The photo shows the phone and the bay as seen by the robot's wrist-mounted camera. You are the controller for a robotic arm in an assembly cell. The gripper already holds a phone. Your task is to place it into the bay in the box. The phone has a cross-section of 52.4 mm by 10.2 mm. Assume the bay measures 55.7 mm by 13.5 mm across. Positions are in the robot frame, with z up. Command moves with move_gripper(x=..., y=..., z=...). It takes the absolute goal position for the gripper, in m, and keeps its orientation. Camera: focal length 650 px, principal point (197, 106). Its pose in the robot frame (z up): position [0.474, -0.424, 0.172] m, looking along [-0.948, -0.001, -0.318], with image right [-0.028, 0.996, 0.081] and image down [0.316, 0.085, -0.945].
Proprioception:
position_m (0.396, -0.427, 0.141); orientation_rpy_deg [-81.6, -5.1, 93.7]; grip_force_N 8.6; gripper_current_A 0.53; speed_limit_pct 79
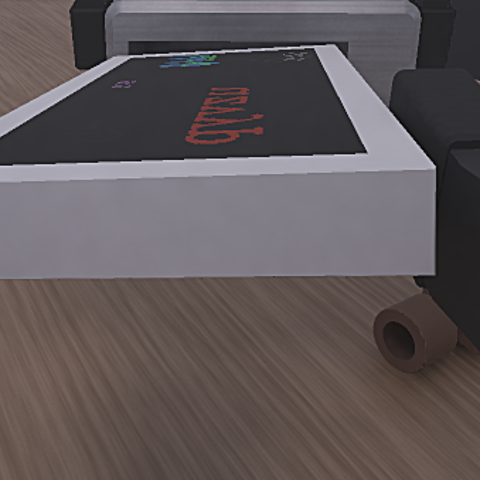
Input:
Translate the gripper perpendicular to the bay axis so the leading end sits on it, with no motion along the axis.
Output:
move_gripper(x=0.396, y=-0.423, z=0.139)

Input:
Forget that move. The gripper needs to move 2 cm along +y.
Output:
move_gripper(x=0.396, y=-0.407, z=0.141)
